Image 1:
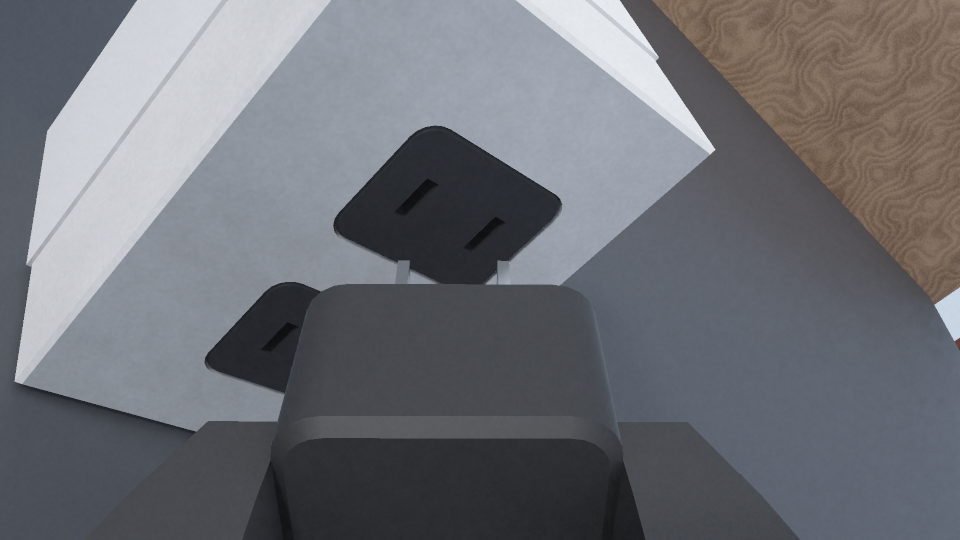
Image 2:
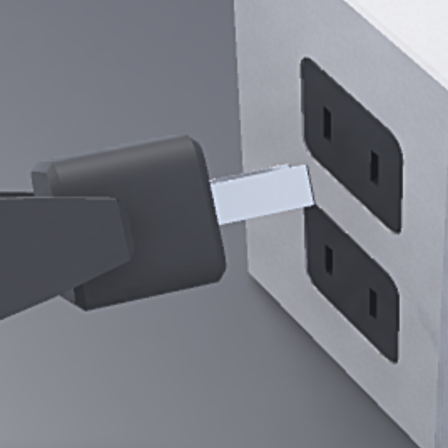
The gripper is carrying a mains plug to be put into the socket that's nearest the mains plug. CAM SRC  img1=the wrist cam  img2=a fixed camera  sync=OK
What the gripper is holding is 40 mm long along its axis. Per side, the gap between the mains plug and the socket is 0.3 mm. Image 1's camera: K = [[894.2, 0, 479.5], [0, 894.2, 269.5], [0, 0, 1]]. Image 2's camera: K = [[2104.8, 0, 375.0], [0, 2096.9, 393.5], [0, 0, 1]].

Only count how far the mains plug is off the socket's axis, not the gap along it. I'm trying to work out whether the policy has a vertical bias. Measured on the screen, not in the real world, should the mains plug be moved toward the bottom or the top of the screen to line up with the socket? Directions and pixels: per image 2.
Top
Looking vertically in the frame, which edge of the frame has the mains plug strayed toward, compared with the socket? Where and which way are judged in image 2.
The bottom edge
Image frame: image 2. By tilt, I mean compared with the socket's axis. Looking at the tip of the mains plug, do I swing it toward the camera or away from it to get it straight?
Away
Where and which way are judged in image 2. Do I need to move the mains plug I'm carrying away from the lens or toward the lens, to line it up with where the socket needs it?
I need to move it toward the lens.
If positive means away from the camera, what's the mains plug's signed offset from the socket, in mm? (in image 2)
+2 mm
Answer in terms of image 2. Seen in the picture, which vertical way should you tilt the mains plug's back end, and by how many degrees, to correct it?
Down, 14.3°
